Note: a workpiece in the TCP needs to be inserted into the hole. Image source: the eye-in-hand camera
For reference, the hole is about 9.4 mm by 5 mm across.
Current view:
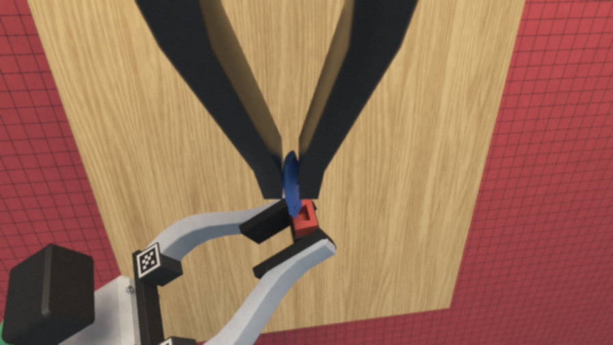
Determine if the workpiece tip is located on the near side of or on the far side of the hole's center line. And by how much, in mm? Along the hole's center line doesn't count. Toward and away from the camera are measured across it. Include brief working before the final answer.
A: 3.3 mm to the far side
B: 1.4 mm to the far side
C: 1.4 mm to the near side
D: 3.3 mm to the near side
Tip at (295, 210), hole at (303, 213)
Gap along the axis ≈ 0.8 mm
Pushed straight in, it lands at (295, 211)
Its miss has a component of 2.4 px to the far side
Scale that way ≈ 1.74 px/mm
Offset = 2.4 / 1.74 = 1.4 mm
Answer: B
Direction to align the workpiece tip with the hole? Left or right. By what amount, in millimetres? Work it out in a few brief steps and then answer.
Tip at (295, 210), hole at (303, 213)
Gap along the axis ≈ 0.8 mm
Pushed straight in, it lands at (295, 211)
Its miss has a component of 7.7 px left
Scale that way ≈ 1.97 px/mm
Offset = 7.7 / 1.97 = 3.9 mm
Answer: 3.9 mm right
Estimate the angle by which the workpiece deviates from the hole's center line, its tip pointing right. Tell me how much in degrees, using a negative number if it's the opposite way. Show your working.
Tip at (295, 210)
30 mm back along its center line: (291, 177)
If it were straight, that would be at (291, 177)
The difference has a component of 0.0 px left
At about 2.29 px/mm, that's 0.0 / 2.29 = 0.0 mm
Its tail end leans asin(0.0 / 30) = 0° that way
Answer: 0
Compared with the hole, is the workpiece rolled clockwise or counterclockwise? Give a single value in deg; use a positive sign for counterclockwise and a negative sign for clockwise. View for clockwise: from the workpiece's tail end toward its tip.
-36
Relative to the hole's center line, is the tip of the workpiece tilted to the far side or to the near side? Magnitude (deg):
0 degrees
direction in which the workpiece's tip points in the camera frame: [0.03, 0.57, 0.82]
